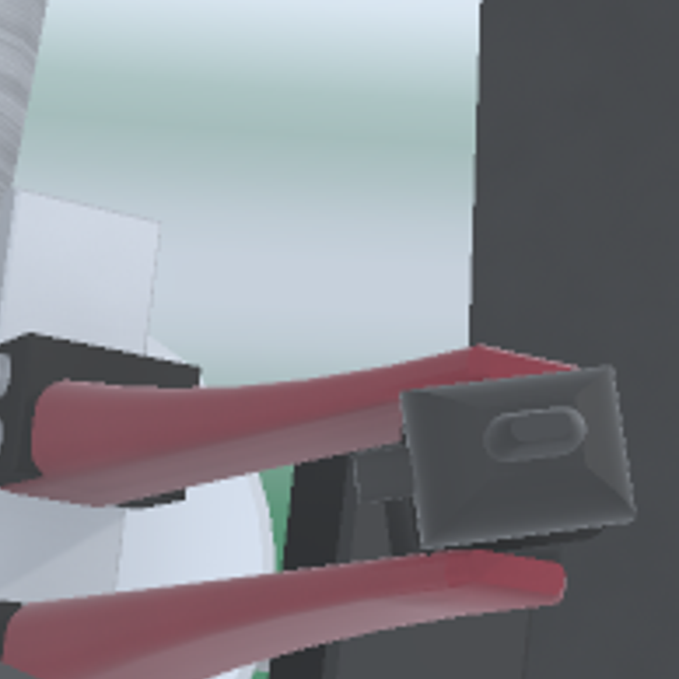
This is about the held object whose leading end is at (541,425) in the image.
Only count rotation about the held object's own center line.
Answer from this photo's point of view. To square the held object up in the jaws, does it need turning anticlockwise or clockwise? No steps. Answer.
clockwise
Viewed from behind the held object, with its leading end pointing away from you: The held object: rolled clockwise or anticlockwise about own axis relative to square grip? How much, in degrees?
clockwise, 14°
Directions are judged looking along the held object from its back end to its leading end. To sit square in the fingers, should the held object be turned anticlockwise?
yes
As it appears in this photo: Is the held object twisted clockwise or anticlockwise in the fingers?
anticlockwise
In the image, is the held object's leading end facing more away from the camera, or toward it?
toward
